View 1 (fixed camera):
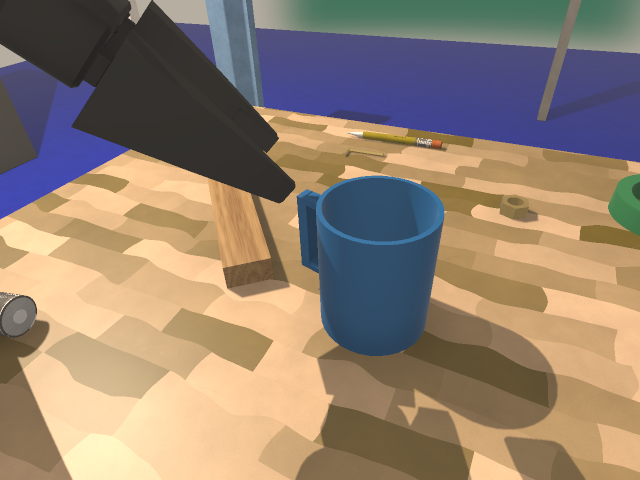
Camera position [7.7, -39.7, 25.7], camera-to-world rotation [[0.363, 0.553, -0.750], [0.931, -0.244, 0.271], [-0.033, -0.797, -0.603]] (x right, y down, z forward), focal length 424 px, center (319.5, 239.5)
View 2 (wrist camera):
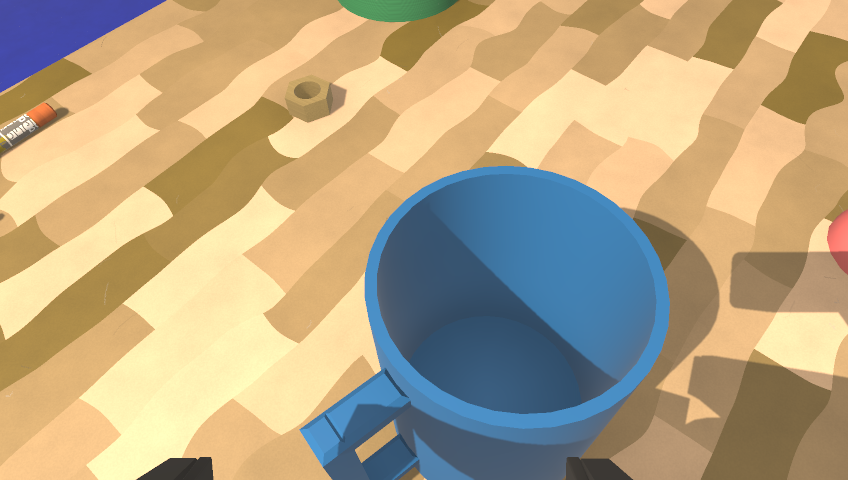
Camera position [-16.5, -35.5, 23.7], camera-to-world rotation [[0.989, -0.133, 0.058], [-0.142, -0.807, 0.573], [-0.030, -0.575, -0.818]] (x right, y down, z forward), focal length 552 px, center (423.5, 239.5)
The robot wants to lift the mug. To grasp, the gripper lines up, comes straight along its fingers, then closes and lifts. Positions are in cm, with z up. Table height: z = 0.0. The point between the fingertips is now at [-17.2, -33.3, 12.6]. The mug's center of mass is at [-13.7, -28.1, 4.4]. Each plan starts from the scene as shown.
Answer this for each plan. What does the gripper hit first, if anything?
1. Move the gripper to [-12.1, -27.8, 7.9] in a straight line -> The mug
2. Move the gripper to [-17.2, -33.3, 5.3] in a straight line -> Nothing
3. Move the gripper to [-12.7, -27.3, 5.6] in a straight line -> The mug
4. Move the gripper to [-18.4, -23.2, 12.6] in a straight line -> Nothing
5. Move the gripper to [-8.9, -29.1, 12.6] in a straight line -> Nothing
